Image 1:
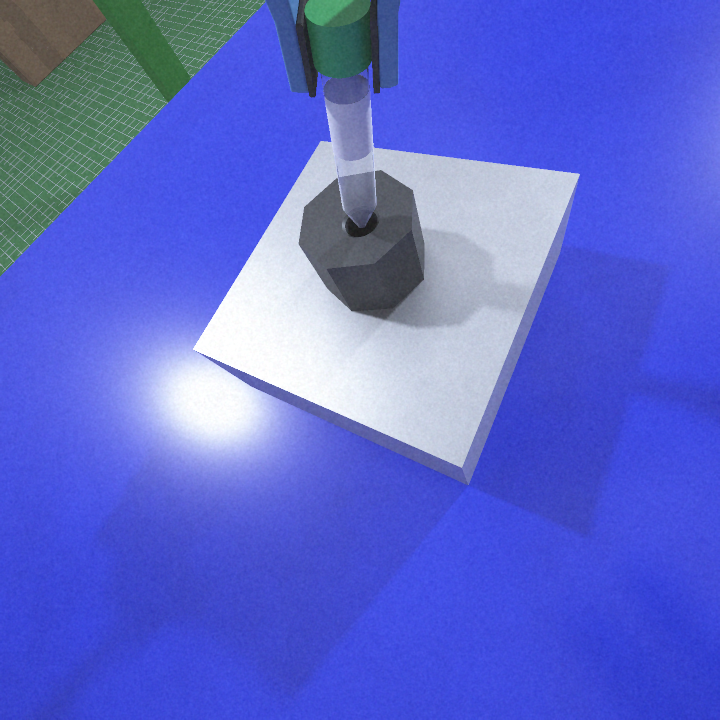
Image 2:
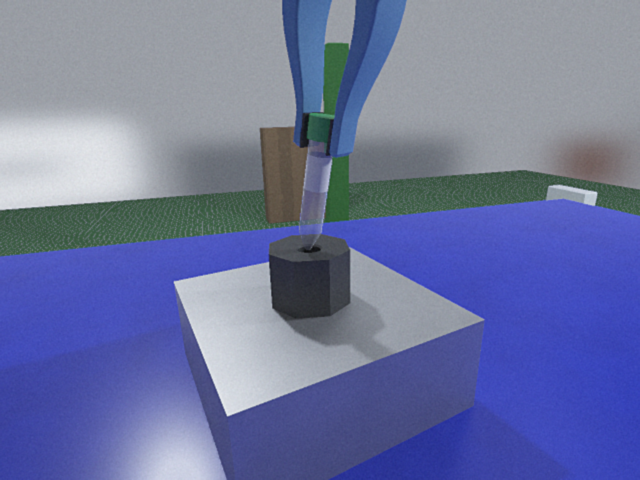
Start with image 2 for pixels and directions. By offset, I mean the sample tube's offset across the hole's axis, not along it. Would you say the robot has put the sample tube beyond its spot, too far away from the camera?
No

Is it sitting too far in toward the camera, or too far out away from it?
Too far in toward the camera

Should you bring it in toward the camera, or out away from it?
Out away from it

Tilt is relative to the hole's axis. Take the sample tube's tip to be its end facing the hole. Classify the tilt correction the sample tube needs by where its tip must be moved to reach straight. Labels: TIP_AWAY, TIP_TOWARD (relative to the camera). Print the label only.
TIP_TOWARD

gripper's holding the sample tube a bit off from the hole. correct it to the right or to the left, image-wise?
to the right

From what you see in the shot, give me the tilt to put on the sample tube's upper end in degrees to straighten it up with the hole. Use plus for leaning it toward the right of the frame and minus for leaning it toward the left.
-8°

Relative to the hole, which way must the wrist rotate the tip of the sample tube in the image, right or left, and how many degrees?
Right, 8 degrees
